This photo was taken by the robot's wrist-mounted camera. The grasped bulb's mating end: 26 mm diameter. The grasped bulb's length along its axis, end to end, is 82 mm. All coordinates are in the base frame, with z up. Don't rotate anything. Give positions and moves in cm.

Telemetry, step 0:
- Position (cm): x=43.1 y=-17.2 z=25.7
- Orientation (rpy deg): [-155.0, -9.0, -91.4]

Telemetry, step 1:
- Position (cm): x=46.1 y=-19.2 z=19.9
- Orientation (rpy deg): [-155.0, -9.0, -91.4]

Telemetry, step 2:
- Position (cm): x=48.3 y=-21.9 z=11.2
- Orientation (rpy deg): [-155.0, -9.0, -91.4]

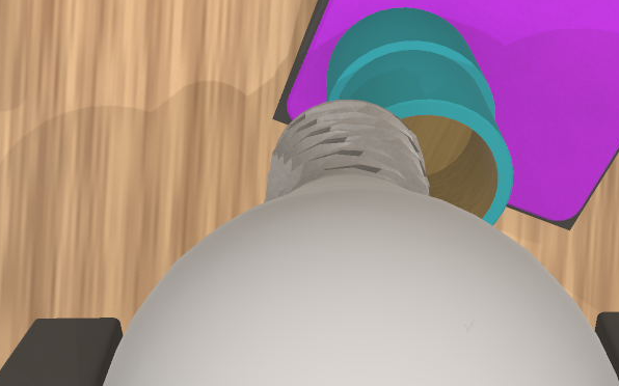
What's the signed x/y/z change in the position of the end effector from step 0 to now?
x=5.2 y=-4.7 z=-14.5

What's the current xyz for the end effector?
x=48.3 y=-21.9 z=11.2
